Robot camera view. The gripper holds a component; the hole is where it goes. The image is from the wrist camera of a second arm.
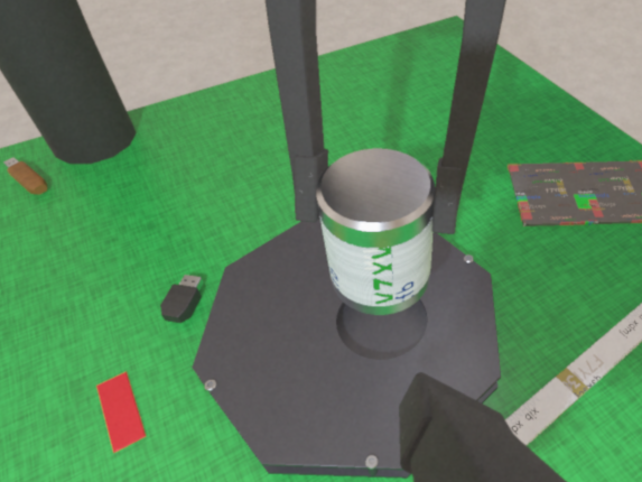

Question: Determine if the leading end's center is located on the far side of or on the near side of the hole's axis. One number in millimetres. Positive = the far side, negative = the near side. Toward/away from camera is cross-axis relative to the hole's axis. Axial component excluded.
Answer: -21.5

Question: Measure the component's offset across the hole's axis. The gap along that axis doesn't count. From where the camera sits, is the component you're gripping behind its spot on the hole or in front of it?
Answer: In front
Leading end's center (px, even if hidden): [381, 275]
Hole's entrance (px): [381, 318]
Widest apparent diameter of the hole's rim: 91 px
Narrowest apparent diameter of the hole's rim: 77 px
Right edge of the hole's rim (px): [427, 315]
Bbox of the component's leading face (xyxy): [336, 242, 425, 313]
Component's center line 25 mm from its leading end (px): [379, 241]
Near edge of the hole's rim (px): [384, 359]
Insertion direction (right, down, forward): [0.00, 0.65, 0.76]
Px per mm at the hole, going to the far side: 1.4
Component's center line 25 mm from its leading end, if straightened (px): [379, 241]
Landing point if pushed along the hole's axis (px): [385, 349]
